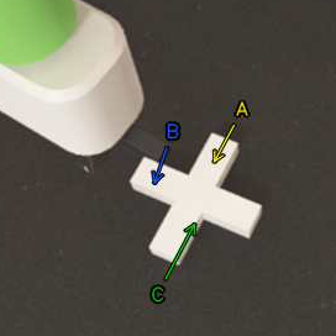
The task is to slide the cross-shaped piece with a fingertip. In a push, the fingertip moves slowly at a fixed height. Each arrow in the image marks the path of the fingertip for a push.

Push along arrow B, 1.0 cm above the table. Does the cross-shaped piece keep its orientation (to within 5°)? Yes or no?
No
